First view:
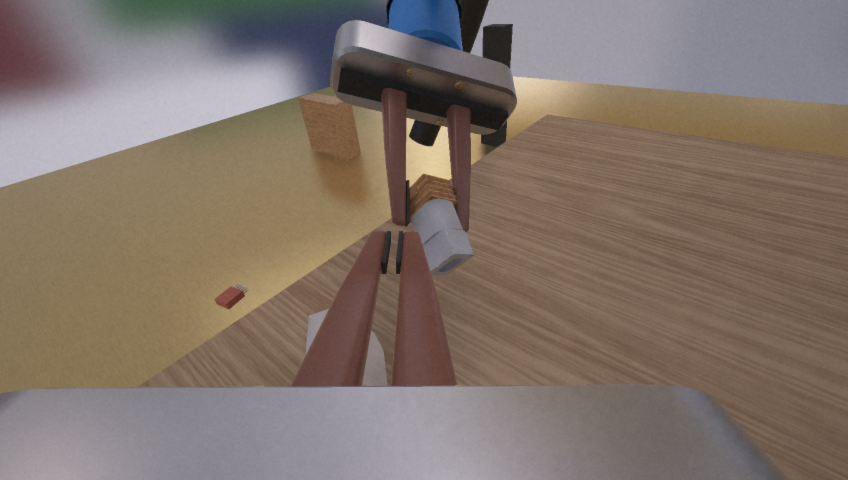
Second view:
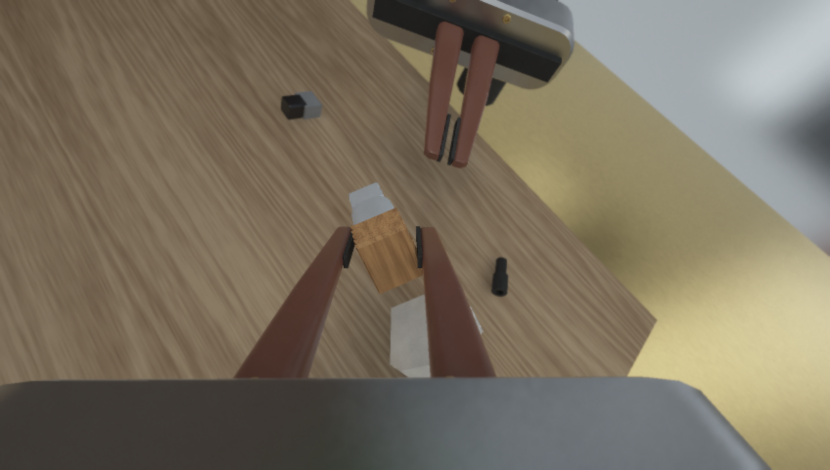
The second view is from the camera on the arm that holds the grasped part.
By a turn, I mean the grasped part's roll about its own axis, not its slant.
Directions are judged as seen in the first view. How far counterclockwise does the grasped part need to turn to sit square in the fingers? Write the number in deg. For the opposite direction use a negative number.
19
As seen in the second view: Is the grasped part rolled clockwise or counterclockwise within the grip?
Counterclockwise
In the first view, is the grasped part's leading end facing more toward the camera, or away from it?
Toward
